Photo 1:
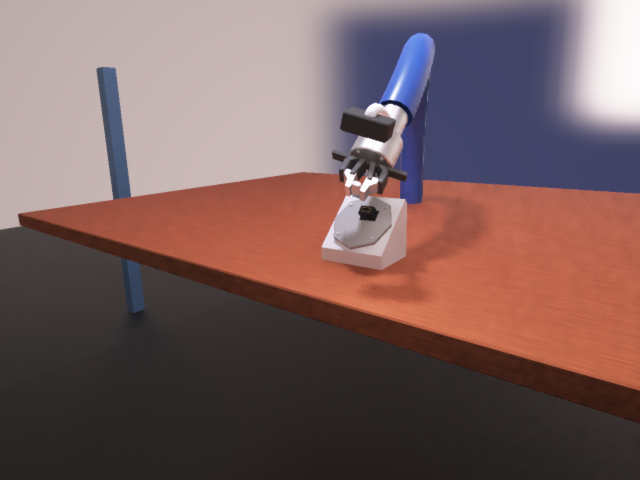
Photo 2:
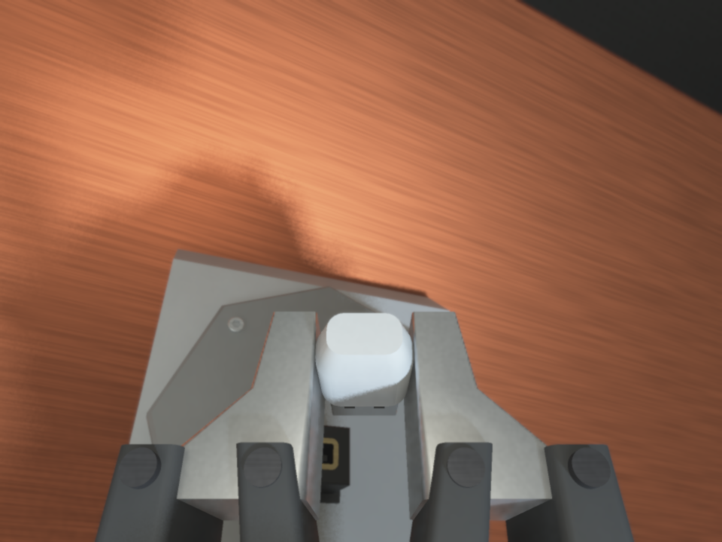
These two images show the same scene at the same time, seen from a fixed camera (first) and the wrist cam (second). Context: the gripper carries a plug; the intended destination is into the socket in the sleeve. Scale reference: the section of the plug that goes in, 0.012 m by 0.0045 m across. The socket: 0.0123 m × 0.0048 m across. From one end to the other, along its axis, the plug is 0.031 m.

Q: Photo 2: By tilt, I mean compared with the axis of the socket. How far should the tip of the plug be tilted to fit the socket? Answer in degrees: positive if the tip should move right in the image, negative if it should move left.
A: -22°
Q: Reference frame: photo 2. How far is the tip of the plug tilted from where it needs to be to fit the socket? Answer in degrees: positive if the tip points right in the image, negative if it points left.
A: +22°
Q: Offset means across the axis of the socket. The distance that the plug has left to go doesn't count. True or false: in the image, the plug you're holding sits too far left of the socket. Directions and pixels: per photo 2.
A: False
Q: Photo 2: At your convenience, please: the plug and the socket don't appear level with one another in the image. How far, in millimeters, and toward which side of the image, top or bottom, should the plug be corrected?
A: Toward the bottom, 2.0 mm
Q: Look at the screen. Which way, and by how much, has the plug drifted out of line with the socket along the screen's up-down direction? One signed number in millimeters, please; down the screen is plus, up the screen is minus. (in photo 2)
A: -2.0 mm
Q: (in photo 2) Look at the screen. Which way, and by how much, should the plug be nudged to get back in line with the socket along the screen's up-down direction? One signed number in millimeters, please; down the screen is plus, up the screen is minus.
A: +2.0 mm
